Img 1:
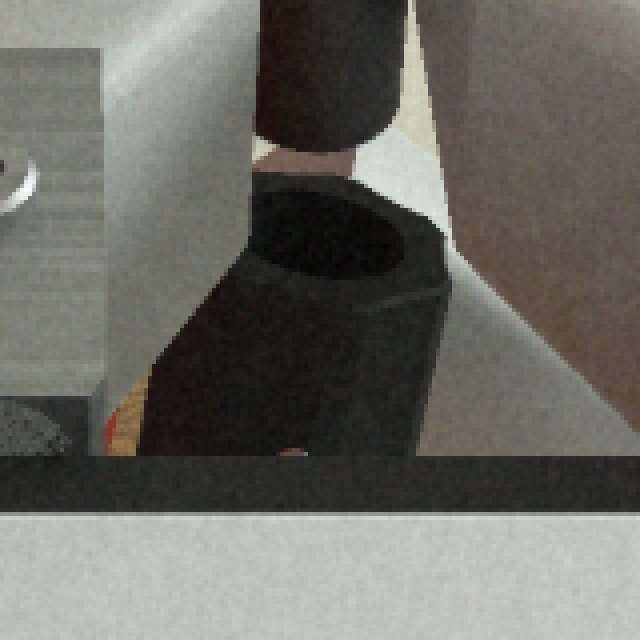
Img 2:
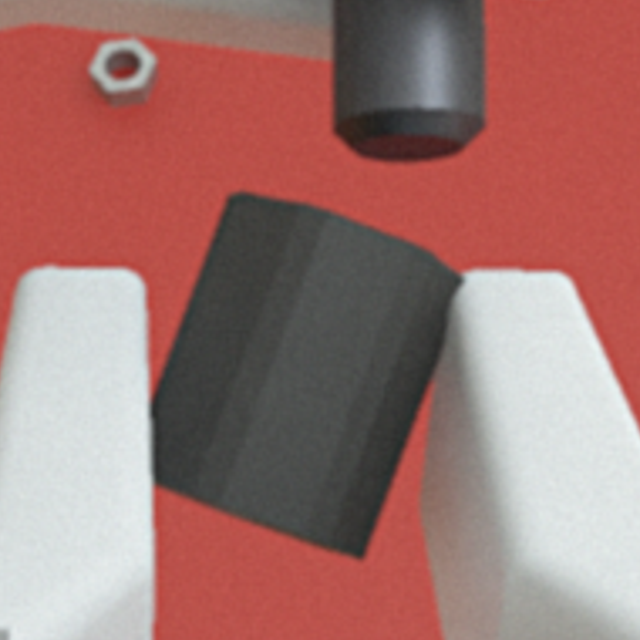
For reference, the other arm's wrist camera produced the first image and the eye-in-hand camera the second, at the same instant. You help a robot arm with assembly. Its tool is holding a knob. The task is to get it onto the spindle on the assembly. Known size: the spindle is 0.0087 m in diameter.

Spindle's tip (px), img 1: [313, 107]
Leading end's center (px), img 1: [318, 233]
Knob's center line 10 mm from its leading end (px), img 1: [285, 400]
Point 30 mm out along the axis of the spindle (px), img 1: [294, 473]
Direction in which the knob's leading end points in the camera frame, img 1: [0.14, -0.92, -0.35]
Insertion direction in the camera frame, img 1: [-0.02, -0.77, -0.64]
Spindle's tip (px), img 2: [408, 149]
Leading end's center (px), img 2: [346, 237]
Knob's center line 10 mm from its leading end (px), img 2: [284, 403]
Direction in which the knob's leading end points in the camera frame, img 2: [0.35, -0.94, 0.00]
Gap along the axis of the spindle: 5.4 mm
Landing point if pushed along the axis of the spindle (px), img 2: [346, 144]
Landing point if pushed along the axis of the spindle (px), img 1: [322, 161]

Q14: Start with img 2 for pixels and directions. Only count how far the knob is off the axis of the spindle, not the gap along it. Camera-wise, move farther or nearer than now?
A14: Farther

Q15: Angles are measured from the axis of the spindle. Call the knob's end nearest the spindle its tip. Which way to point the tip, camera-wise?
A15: Away from the camera.

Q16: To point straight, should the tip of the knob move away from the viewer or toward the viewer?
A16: away

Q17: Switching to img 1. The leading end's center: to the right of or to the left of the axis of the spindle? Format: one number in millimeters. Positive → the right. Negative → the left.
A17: 0.6

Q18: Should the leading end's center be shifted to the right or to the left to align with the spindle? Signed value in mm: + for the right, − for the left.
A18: -0.6
